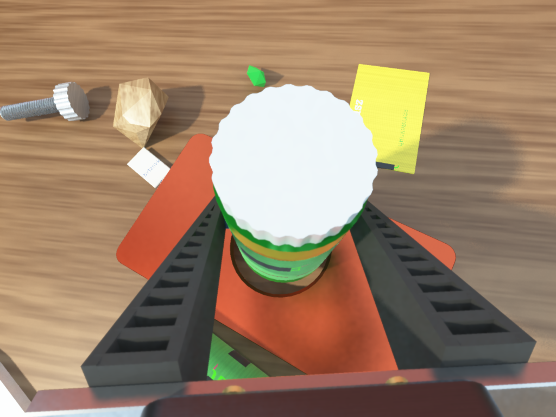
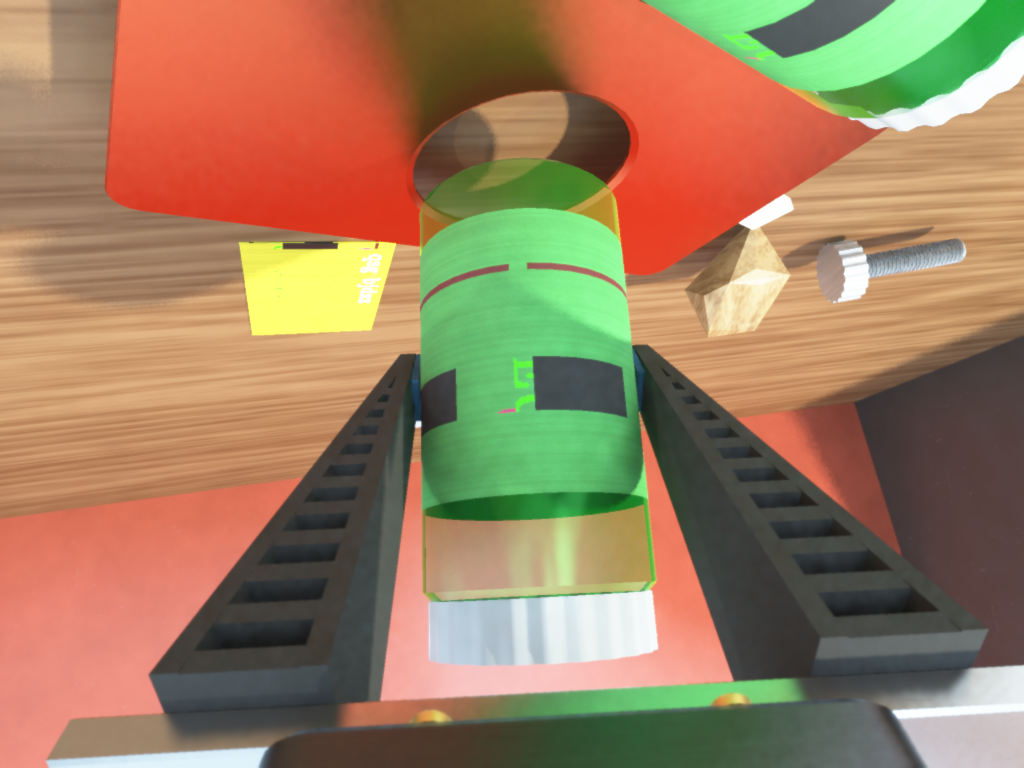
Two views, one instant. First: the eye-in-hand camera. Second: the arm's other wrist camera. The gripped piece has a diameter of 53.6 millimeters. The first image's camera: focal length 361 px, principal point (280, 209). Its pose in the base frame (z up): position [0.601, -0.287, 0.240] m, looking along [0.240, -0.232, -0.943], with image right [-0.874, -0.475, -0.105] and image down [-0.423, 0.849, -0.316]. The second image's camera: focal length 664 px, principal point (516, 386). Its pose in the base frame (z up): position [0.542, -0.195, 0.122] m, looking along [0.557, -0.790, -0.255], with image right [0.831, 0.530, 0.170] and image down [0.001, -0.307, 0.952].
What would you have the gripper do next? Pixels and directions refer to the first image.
Tilt the gripped piece's back end 7° left, pivoting on its leading end. Move the gripped piece 3 mm left. Then push it straight in.
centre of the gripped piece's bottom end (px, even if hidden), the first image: (283, 237)
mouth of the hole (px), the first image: (280, 244)
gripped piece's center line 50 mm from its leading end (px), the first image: (286, 214)
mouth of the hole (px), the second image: (523, 172)
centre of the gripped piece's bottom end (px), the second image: (518, 213)
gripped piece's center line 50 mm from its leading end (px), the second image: (527, 388)
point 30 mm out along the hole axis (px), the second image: (542, 270)
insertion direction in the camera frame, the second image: [-0.17, -0.95, 0.26]
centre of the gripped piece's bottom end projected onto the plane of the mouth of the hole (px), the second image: (511, 177)
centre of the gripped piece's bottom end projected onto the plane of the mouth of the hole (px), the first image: (285, 242)

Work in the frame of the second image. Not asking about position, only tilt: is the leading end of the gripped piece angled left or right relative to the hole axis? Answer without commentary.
right

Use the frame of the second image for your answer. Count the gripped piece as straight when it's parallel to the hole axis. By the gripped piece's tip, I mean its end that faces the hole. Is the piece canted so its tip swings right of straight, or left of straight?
Right
